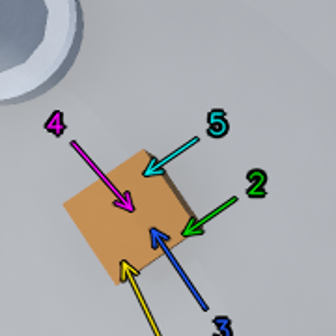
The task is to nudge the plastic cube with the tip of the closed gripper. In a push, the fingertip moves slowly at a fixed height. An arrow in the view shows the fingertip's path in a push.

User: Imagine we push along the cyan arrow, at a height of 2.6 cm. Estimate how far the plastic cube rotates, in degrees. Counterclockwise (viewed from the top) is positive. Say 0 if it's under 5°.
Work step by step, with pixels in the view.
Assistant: The push goes from [196, 139] to [146, 173].
In the view, it goes mostly left.
The center of mass is at [137, 216].
The push's line passes above the center of mass.
Pushing left, above the center of mass, turns it counterclockwise.
Answer: 25
